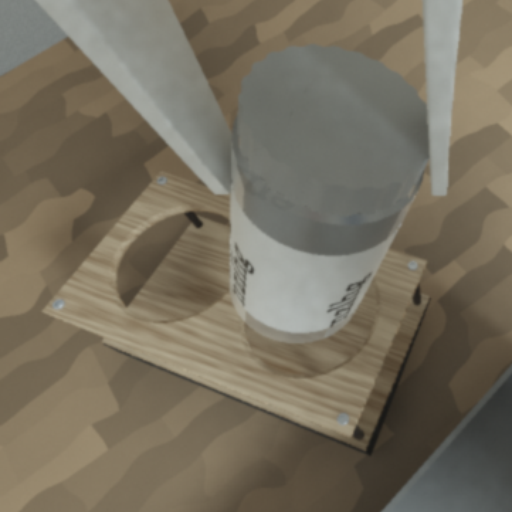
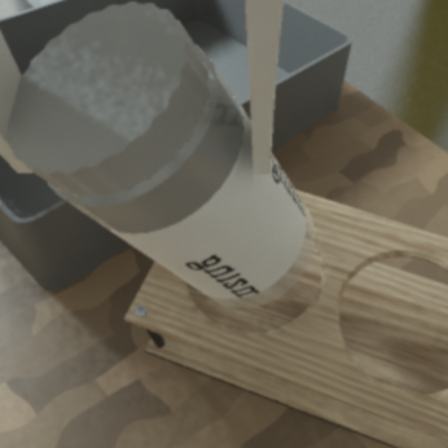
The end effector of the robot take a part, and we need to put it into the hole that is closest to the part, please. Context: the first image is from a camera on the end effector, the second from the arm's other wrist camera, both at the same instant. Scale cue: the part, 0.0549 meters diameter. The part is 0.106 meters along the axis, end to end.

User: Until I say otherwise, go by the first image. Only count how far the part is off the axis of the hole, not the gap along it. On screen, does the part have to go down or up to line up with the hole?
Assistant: Down
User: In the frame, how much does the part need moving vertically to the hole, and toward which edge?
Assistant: 1.7 mm, toward the bottom edge
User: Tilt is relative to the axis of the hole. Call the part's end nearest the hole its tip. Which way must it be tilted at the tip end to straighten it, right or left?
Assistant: right
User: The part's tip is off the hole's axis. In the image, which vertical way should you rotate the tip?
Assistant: Up
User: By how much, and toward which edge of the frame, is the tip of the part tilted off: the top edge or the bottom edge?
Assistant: 3° toward the bottom edge
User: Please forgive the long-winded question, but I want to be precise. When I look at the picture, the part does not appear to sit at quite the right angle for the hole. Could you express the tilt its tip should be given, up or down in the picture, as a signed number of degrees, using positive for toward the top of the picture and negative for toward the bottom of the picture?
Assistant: +3°
